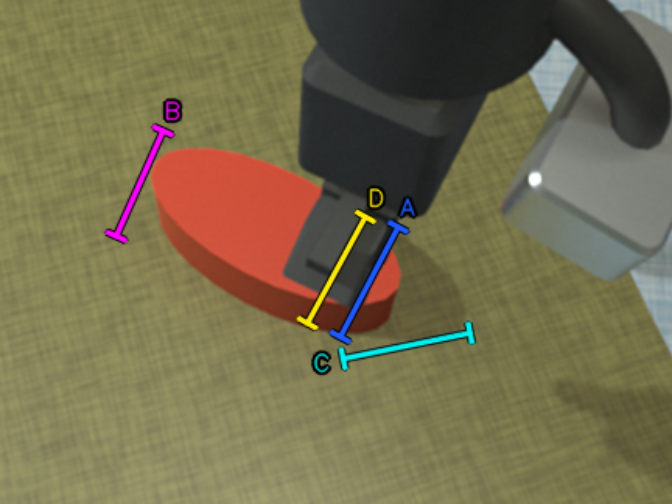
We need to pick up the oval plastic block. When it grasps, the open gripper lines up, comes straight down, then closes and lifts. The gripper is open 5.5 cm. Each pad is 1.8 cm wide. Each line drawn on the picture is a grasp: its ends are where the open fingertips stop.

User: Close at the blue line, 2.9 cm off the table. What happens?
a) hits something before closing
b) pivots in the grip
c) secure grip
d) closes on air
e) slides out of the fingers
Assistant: c
